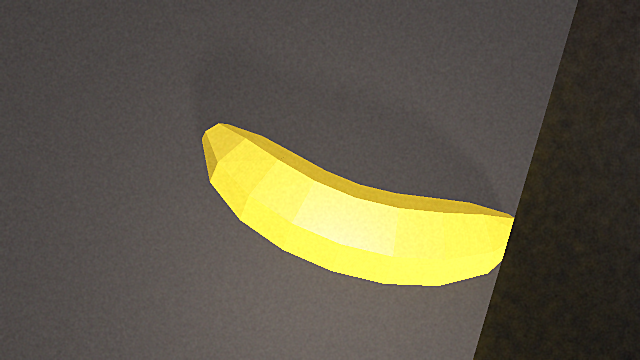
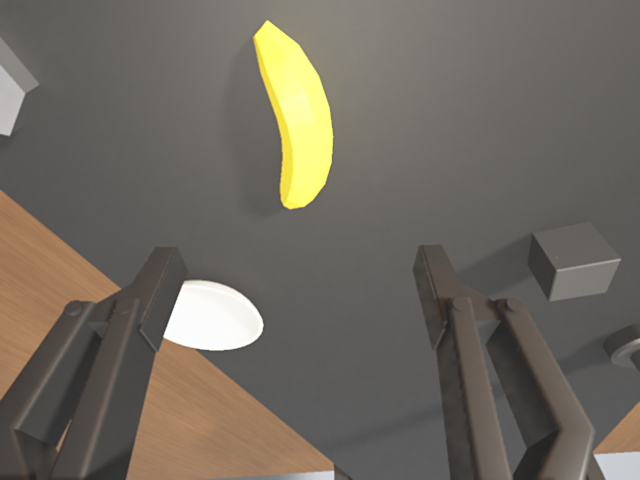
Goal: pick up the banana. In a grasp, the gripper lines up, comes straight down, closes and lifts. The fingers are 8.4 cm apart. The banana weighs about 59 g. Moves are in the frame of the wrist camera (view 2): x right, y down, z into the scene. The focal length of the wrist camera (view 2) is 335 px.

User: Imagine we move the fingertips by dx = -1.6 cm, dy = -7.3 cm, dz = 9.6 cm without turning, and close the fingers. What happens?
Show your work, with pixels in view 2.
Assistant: Open fingertips: (218, 138) and (347, 136)
Their height above the table: 1.1 cm
Way in: clear.
The fingers overlap it by 1.7 cm from their tips.
Width at the pads: 3.2 cm
Once gripped, the pads press on it head-on.
Weight: about 59 g
Center of mass: (299, 137), 0.5 cm horizontally from the middle of where it's gripped
The pads can hold that.
Answer: It's held firmly, and lifts cleanly.
